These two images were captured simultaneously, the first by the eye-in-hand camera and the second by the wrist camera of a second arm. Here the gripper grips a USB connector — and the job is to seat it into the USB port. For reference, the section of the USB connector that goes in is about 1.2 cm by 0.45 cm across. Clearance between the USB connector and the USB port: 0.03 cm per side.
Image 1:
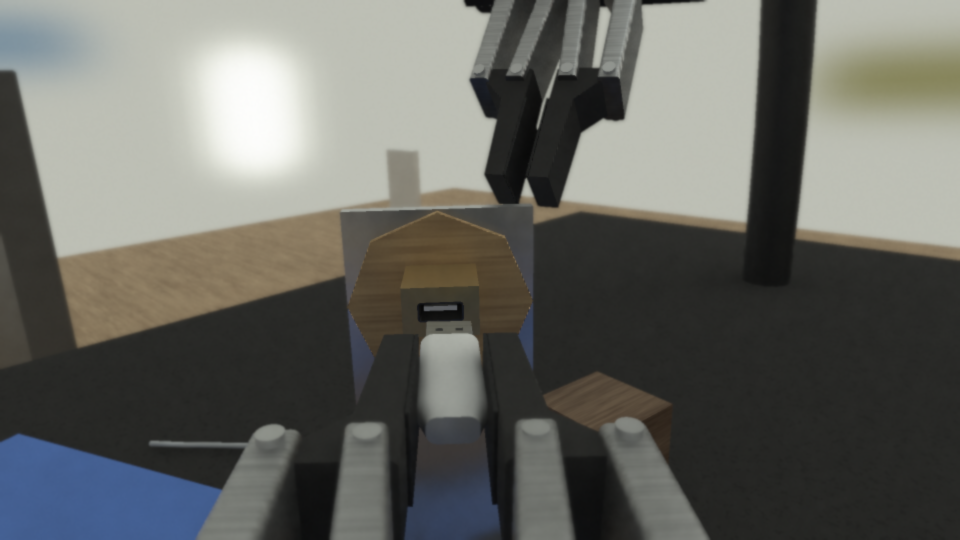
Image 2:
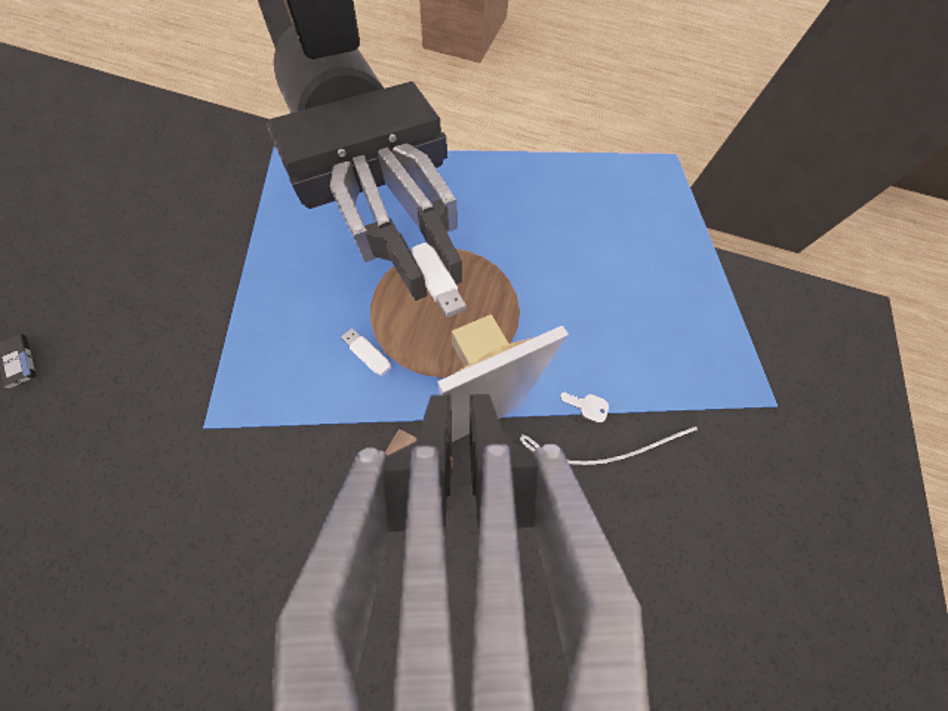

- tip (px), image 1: (448, 328)
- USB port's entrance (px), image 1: (440, 312)
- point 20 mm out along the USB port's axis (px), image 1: (439, 338)
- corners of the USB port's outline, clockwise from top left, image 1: (418, 304), (461, 303), (462, 319), (419, 320)
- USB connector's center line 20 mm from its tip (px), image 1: (450, 362)
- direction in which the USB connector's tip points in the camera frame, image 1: [-0.06, -0.30, 0.95]
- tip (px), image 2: (456, 311)
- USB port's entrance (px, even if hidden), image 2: (471, 329)
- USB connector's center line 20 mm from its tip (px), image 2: (440, 284)
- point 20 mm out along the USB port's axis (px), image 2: (454, 300)
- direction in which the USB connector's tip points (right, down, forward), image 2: [0.47, 0.81, -0.36]
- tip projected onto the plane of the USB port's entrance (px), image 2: (467, 331)
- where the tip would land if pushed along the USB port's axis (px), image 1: (448, 311)
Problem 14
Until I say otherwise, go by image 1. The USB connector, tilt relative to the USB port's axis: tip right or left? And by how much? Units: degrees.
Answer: left, 1°
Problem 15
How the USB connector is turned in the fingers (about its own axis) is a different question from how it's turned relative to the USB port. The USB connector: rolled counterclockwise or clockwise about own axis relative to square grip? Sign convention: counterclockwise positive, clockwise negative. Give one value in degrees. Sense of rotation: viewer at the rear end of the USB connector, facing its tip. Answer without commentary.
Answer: 0
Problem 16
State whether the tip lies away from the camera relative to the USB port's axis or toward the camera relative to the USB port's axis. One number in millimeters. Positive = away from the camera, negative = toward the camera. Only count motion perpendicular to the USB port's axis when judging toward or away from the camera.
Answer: -0.1
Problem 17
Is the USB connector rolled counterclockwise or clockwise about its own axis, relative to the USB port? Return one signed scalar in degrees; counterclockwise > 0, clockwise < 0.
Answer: -1
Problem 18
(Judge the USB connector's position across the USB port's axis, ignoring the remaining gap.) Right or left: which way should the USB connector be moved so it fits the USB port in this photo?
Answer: left
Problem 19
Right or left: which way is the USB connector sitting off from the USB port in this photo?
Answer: right
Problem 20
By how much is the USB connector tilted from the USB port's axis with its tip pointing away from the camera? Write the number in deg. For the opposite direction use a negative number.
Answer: -2
